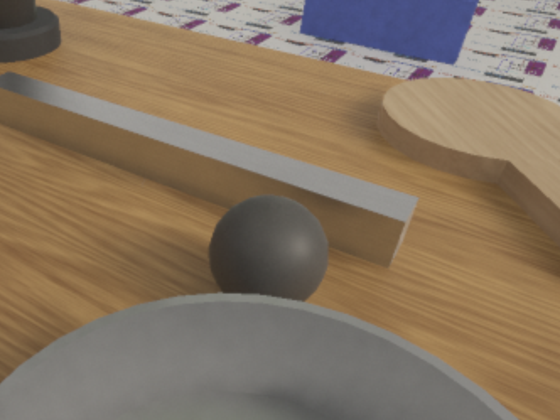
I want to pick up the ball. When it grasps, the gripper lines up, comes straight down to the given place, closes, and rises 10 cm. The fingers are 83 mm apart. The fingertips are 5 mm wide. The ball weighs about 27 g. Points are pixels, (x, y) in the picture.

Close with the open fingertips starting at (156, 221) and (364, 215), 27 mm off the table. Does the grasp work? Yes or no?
No
